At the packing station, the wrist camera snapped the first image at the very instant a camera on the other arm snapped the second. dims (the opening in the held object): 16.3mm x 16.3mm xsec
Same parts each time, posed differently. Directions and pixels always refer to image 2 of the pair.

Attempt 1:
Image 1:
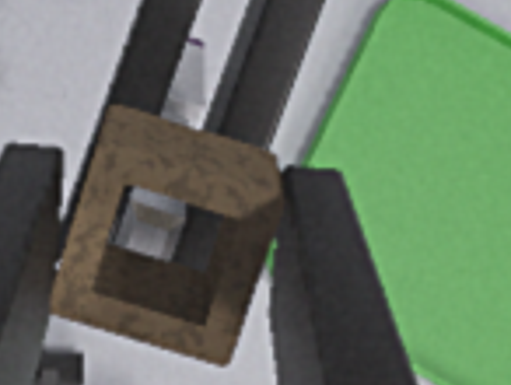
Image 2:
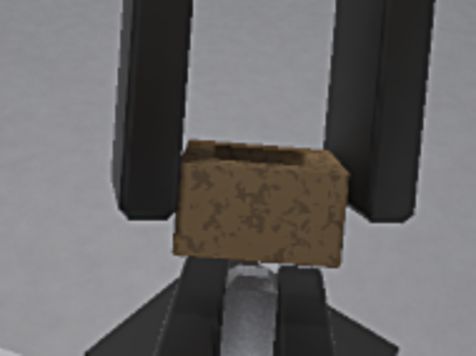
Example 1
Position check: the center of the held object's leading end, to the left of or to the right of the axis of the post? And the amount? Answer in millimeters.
0.2 mm left
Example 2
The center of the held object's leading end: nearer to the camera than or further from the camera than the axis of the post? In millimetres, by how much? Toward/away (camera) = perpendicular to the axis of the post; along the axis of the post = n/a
10.3 mm nearer
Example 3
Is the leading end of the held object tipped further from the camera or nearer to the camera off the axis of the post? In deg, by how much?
1.3 deg nearer
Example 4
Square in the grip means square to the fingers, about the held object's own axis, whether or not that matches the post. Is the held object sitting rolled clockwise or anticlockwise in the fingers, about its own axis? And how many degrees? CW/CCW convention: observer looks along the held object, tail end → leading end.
12.8 deg clockwise
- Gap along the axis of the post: 9.0 mm

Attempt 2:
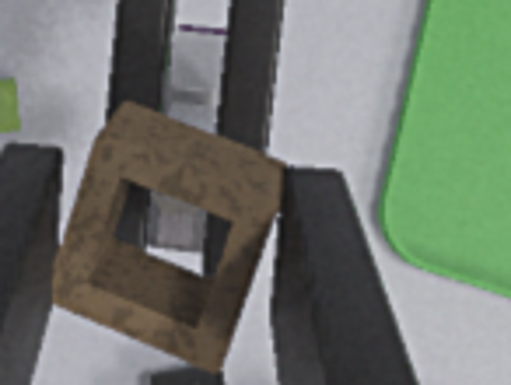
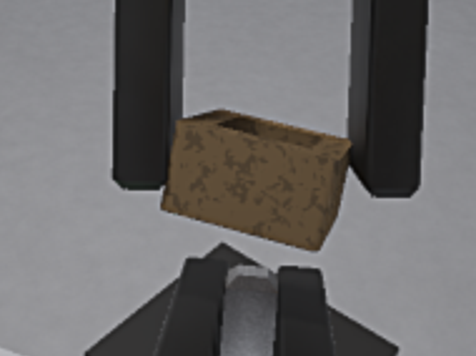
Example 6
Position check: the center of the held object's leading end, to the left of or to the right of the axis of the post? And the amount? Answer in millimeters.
0.5 mm left
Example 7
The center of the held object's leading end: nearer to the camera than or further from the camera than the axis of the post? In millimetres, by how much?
9.4 mm nearer
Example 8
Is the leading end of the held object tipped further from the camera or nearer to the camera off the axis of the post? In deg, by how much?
0.5 deg further
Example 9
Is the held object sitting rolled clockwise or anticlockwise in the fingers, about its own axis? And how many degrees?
13.5 deg clockwise
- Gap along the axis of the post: 13.3 mm

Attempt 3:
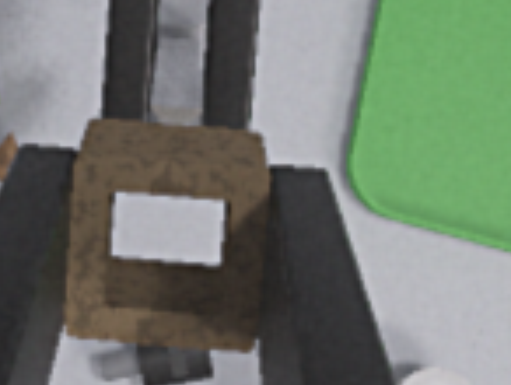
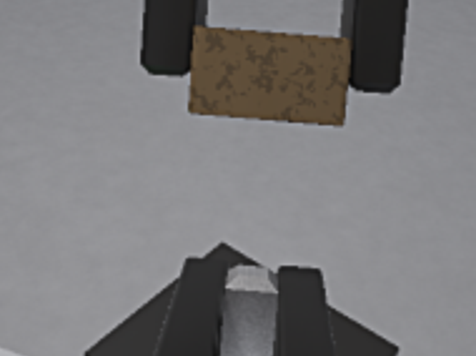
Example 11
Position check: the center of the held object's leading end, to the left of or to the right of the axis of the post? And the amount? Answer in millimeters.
0.0 mm
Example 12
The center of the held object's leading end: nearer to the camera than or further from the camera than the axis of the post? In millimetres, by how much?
0.0 mm
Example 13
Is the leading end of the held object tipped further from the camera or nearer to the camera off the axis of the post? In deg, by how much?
0.0 deg
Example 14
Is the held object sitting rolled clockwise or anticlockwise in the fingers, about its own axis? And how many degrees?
0.0 deg
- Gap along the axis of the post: 29.8 mm

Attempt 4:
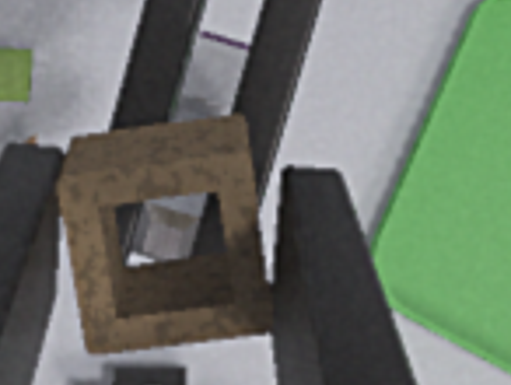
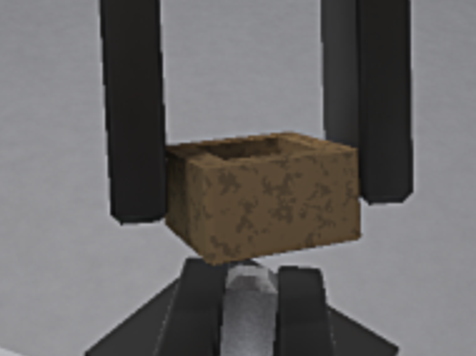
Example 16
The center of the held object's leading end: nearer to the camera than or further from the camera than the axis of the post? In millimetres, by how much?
10.5 mm nearer
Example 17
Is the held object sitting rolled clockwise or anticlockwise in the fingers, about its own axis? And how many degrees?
12.5 deg anticlockwise
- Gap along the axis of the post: 10.4 mm
